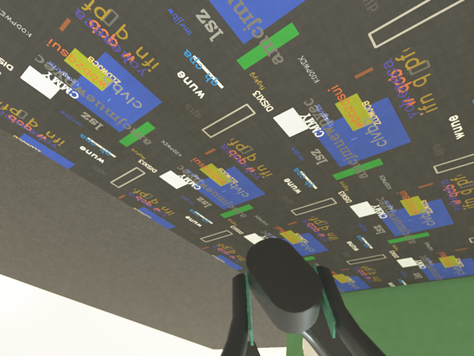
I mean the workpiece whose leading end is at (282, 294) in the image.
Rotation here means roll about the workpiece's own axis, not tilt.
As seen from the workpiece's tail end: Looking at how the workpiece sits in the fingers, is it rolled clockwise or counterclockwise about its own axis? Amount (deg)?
29° counterclockwise

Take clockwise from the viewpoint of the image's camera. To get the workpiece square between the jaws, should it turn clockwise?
yes

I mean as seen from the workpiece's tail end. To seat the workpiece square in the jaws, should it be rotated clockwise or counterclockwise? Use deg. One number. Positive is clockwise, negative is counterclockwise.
29

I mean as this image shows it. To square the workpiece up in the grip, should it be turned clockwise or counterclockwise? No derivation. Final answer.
clockwise
